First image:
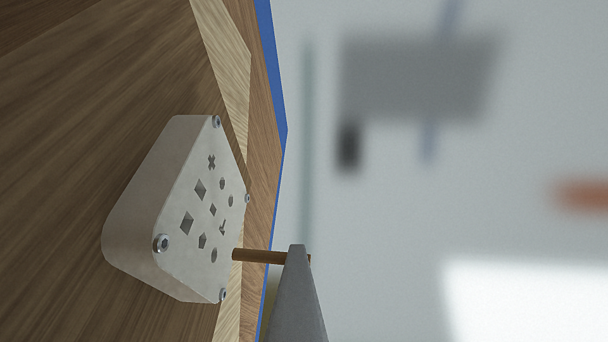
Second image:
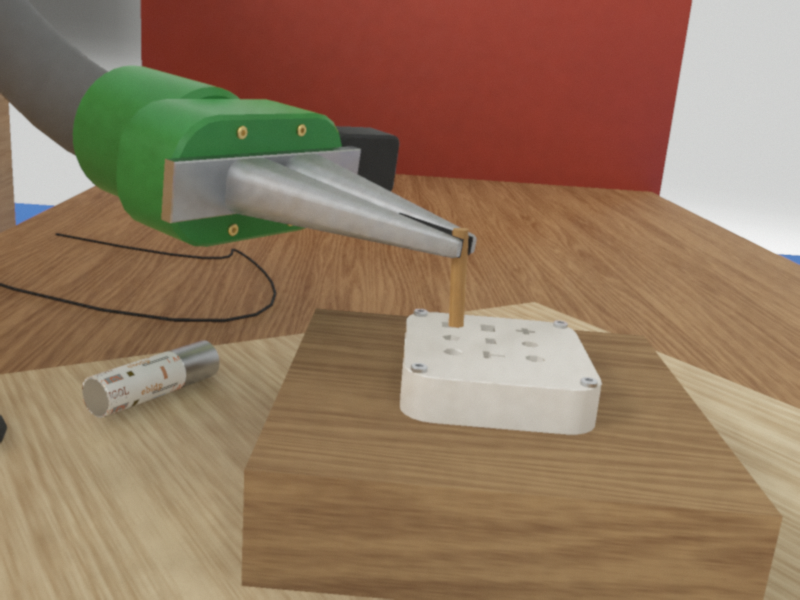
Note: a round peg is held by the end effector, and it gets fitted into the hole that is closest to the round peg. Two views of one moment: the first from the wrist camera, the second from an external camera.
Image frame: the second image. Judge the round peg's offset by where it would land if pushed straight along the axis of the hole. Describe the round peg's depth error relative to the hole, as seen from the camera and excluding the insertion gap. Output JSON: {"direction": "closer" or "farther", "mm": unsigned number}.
{"direction": "farther", "mm": 1.4}

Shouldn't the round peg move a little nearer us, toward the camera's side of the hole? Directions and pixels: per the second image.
Yes

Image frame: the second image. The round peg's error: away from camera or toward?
Away from the camera.

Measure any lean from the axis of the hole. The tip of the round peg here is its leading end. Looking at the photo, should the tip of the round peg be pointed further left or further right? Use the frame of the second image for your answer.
It should be pointed further left.

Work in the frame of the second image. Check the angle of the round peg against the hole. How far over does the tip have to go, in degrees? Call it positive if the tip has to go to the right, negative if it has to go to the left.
-3°
